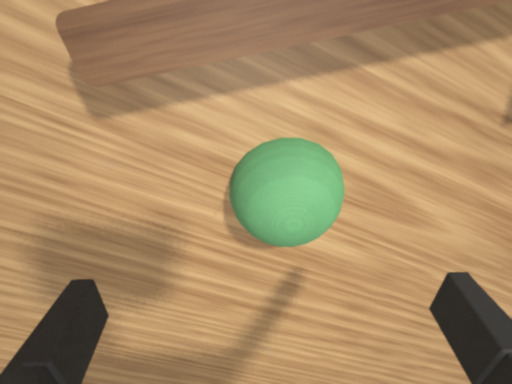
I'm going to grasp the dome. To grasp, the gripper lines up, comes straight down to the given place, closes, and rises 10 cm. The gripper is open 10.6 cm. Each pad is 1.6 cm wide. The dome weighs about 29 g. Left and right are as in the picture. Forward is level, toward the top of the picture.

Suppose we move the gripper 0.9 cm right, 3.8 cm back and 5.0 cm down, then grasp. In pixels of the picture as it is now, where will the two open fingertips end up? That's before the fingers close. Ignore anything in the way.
(177, 262) and (381, 258)

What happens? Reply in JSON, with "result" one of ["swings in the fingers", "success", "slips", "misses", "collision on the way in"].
{"result": "misses"}

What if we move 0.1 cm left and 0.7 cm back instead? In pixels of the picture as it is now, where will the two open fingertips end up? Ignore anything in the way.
(106, 312) and (426, 305)

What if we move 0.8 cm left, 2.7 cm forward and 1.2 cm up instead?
(15, 267) and (463, 259)

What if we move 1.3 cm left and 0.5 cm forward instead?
(54, 288) and (401, 281)
